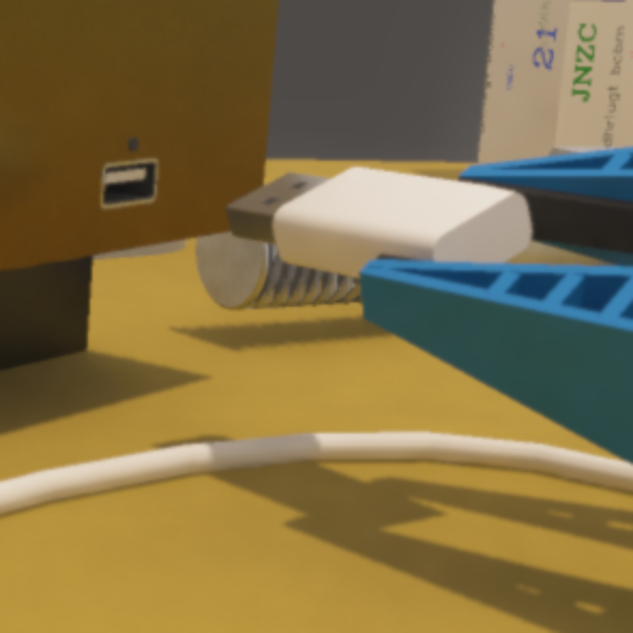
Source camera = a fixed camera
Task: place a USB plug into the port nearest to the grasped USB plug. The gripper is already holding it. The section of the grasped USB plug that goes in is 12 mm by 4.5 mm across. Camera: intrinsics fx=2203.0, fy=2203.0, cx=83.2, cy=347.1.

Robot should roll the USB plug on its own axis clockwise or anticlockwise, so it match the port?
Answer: clockwise
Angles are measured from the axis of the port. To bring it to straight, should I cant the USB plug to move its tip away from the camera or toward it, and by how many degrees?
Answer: Tip toward the camera, 19°
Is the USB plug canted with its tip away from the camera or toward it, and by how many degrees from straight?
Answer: Tip away from the camera, 19°
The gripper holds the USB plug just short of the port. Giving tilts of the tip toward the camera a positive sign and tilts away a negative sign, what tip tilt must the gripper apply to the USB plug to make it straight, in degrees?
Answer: +19°
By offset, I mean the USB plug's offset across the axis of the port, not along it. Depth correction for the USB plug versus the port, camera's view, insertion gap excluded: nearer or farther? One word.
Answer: nearer
